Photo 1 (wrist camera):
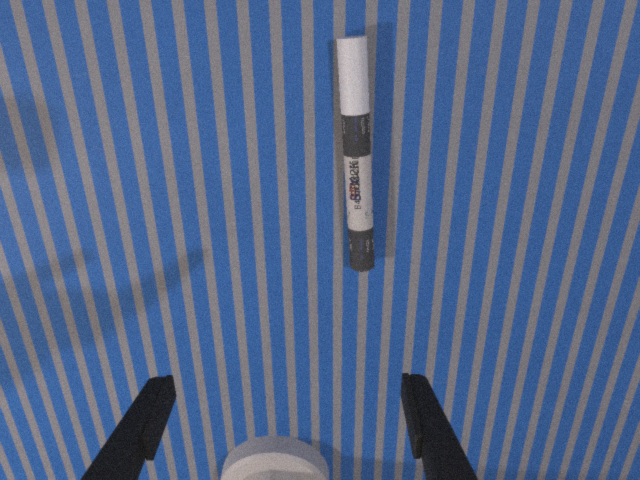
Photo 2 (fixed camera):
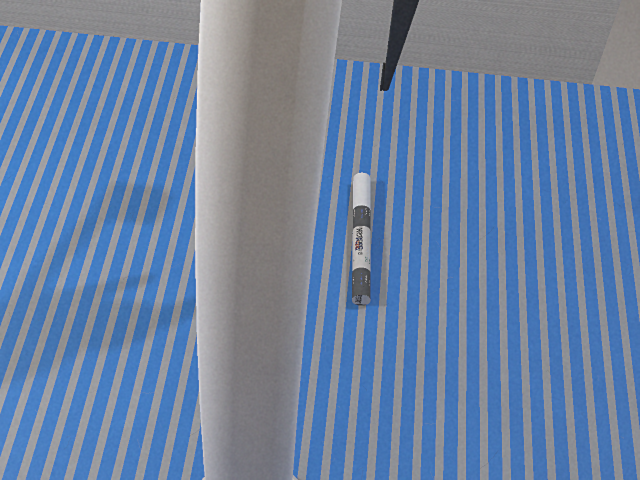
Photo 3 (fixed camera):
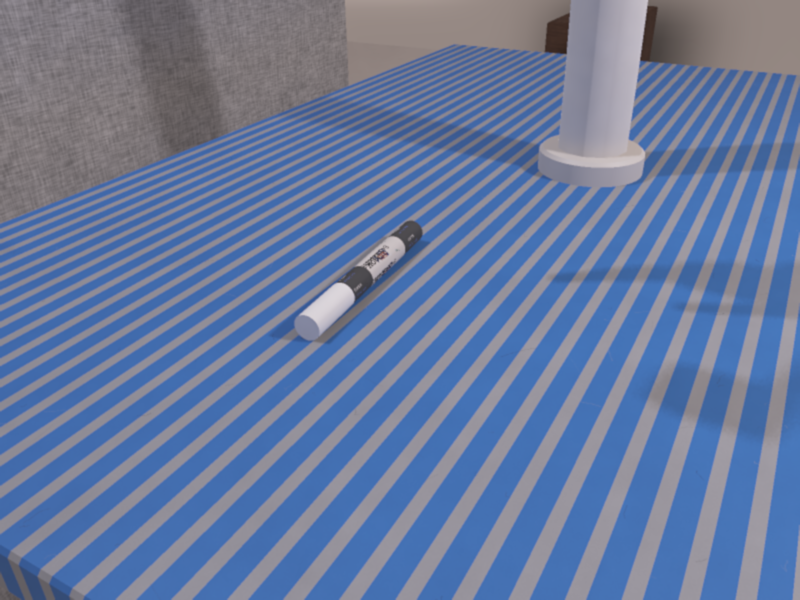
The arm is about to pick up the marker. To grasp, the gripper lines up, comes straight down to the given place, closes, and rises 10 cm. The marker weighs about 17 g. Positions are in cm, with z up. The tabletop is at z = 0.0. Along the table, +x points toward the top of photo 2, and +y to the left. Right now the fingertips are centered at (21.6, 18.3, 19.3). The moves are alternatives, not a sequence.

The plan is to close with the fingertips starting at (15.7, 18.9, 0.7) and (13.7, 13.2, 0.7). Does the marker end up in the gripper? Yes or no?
No

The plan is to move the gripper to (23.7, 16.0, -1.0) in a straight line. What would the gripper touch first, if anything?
The table

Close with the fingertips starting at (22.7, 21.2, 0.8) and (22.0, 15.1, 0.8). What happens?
A finger hits the marker on the way in.

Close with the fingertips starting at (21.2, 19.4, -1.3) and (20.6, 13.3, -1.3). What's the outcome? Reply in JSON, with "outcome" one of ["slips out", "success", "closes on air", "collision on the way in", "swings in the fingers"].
{"outcome": "collision on the way in"}

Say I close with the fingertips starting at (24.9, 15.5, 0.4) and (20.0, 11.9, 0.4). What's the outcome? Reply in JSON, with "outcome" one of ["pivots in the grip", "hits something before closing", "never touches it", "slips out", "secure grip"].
{"outcome": "hits something before closing"}

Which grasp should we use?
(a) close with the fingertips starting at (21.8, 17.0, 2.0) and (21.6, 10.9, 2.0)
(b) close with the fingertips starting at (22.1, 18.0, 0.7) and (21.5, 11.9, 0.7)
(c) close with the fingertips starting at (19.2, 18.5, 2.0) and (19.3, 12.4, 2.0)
(b)
